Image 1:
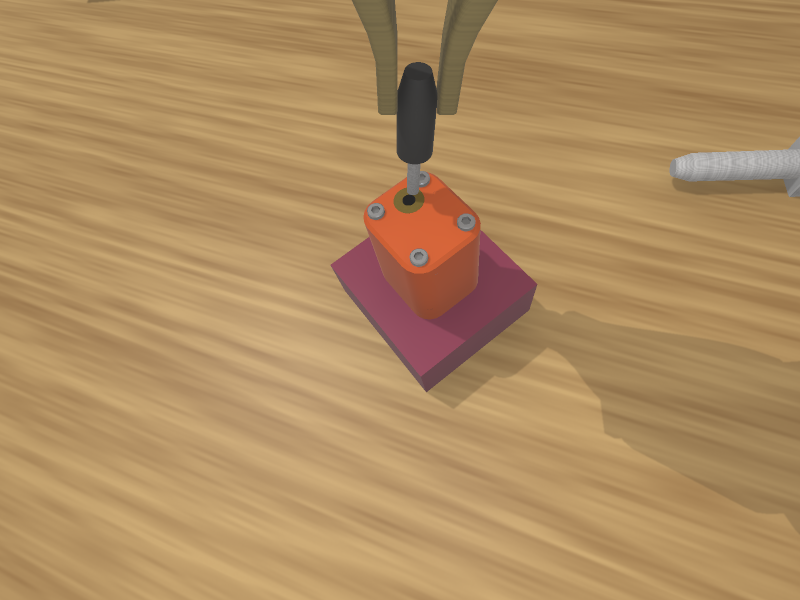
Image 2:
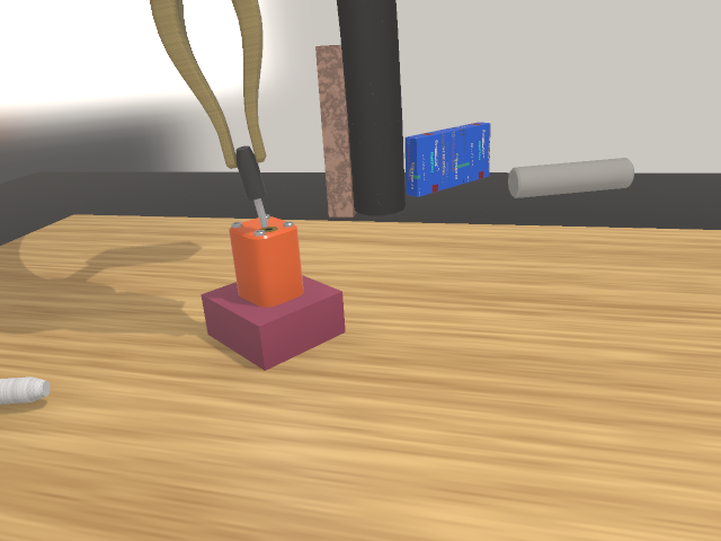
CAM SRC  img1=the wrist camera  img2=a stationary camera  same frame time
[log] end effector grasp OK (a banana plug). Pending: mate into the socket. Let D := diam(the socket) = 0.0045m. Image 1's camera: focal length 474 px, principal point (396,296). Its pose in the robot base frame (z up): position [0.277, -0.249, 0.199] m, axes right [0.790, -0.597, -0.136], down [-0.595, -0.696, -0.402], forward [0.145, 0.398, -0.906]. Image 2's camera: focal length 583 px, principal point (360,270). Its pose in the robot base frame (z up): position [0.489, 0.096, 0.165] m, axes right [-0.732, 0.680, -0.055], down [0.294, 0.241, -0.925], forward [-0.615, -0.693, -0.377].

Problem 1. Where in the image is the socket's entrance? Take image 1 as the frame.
(408,200)

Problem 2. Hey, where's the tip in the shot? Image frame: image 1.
(412,191)

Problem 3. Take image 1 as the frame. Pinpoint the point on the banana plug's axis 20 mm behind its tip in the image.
(414,145)

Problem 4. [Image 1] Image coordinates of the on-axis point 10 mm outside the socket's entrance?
(405,181)

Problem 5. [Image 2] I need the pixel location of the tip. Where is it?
(265,226)

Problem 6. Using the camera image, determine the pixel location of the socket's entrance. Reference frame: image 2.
(268,229)

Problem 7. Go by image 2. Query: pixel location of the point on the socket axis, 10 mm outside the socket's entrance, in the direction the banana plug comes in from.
(266,211)

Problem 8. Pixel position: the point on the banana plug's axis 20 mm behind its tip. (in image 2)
(255,192)

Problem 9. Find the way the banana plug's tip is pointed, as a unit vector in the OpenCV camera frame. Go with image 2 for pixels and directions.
[0.18, 0.87, 0.46]

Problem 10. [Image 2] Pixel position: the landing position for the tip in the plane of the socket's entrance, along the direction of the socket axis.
(265,230)

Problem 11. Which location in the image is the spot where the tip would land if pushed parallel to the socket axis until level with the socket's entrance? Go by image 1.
(413,195)

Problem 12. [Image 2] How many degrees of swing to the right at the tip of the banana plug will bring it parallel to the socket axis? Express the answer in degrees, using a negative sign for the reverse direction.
-8

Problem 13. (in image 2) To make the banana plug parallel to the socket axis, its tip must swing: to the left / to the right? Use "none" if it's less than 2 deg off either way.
Left

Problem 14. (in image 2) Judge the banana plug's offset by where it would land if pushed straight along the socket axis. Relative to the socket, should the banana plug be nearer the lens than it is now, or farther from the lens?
Farther

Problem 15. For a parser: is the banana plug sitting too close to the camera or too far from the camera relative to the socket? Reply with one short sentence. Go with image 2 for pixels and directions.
It is too close to the camera.

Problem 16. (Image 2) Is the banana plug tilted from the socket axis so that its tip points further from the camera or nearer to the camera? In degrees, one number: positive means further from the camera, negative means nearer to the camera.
4

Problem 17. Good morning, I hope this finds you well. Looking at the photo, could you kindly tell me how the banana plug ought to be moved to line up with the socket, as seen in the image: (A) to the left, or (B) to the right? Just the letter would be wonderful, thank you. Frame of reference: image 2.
B

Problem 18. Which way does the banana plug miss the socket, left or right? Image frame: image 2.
left

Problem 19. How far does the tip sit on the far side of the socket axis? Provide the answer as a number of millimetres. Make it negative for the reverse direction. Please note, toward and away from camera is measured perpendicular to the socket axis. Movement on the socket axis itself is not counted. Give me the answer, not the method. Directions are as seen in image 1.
1
